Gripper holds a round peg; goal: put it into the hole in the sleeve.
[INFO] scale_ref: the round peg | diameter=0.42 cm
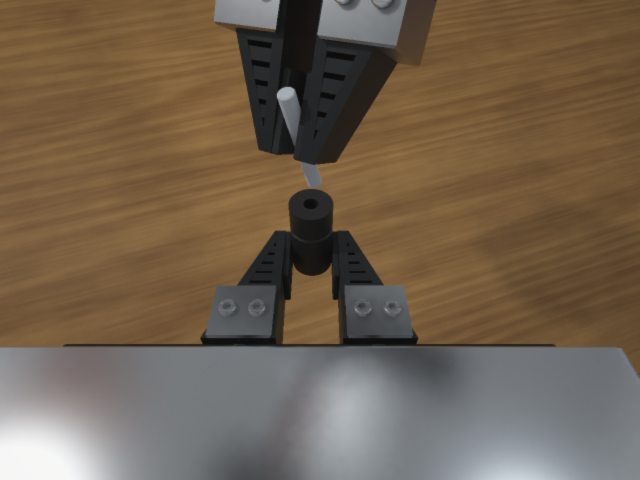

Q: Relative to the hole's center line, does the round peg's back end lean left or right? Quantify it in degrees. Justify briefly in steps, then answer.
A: Leading end at (314,182)
30 mm back along its center line: (287,99)
If it were straight, that would be at (313,82)
The difference has a component of 25.5 px left
At about 4.44 px/mm, that's 25.5 / 4.44 = 5.7 mm
Its back end leans asin(5.7 / 30) = 11° that way, so its leading end points right
Final answer: 11° left
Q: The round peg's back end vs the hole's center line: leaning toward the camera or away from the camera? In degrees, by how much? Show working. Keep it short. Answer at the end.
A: If it were straight, the round peg would be seen about 50° from end-on
It's seen about 40° from end-on
Its back end leans 50 - 40 = 10° toward the camera, so its leading end points away from the camera
Final answer: 10° toward
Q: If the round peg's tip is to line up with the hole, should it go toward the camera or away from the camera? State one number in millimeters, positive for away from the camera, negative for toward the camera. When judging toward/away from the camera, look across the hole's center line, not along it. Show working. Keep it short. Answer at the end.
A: Leading end at (314,182), hole at (310,203)
Gap along the axis ≈ 8.9 mm
Pushed straight in, it lands at (315,205)
Its miss has a component of 1.6 px toward the camera
Scale that way ≈ 2.28 px/mm
Offset = 1.6 / 2.28 = 0.7 mm
Final answer: 0.7
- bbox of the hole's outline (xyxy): [303, 198, 318, 209]
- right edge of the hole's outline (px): (318,203)
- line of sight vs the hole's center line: 47°
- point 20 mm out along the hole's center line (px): (309,149)
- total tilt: 16°
